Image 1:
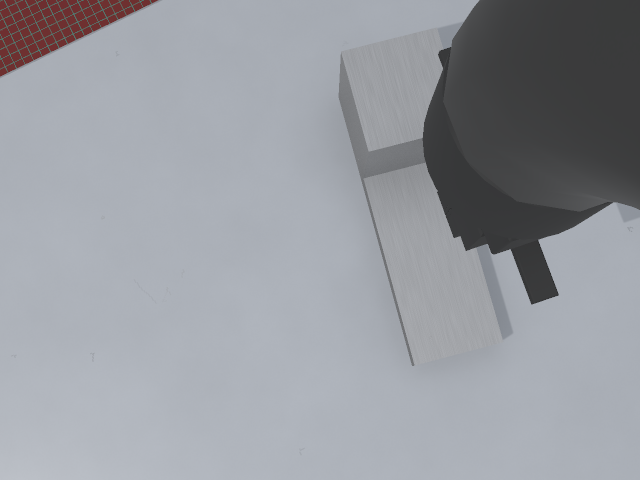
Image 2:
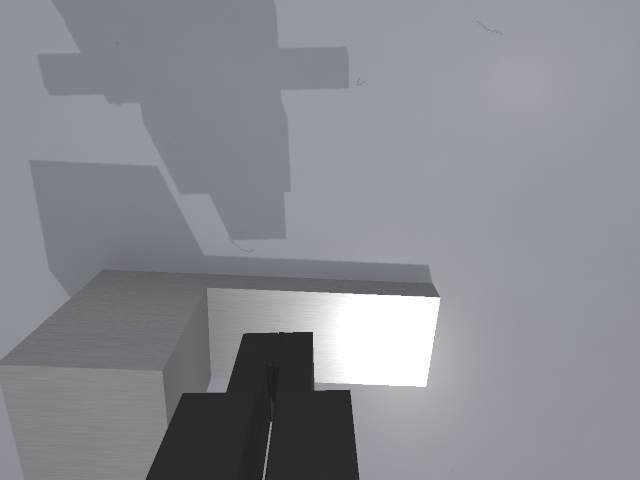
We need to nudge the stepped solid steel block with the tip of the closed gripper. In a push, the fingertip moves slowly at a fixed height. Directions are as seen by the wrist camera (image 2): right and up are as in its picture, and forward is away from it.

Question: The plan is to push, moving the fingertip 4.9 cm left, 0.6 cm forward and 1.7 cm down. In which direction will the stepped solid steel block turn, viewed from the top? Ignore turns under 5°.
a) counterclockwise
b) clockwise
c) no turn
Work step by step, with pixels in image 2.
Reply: The push goes from (279, 358) to (153, 399).
In image 2, it goes mostly left.
The center of mass is at (192, 352). Projected to the push's height, it's at (173, 393).
The push's line passes through the center of mass.
Pushing left, through the center of mass, slides it with almost no turn.
Answer: c
